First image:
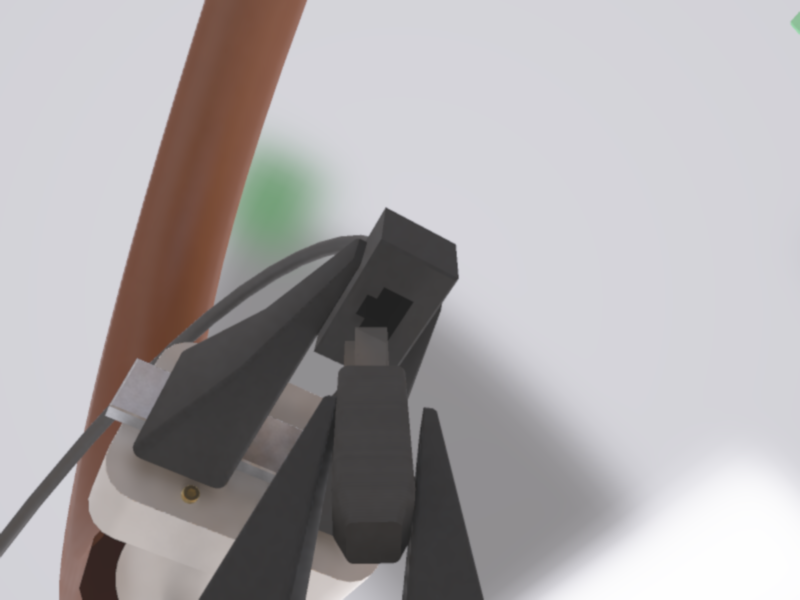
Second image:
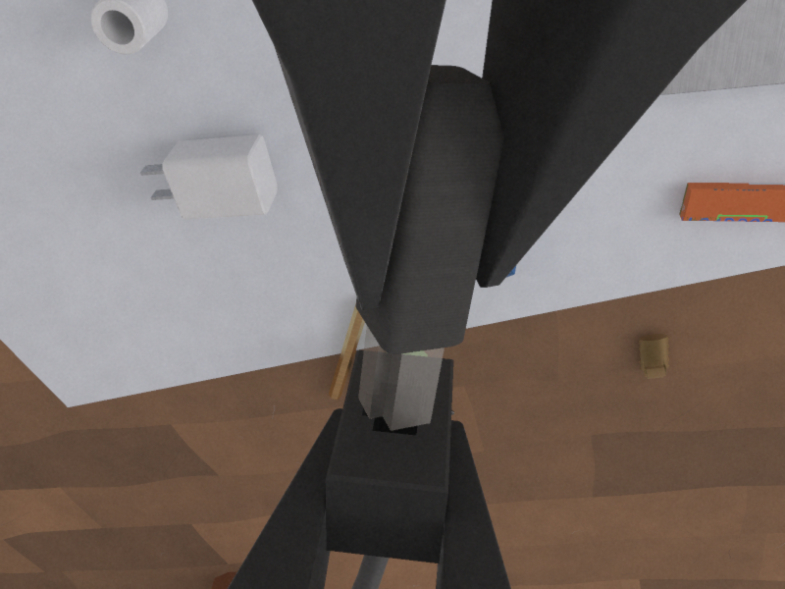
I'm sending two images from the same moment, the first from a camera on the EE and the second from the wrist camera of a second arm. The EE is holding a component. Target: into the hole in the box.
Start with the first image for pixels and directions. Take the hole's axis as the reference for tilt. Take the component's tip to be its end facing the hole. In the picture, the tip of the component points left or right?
left
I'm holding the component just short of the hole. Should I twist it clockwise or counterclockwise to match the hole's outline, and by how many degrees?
Clockwise, 28 degrees.
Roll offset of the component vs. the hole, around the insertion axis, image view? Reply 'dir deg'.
ccw 28
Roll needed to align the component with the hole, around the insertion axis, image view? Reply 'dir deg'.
cw 28
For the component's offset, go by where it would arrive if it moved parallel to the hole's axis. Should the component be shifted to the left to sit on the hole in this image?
No
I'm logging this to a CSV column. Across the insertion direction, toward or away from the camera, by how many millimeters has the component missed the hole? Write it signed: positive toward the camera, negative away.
-5.2
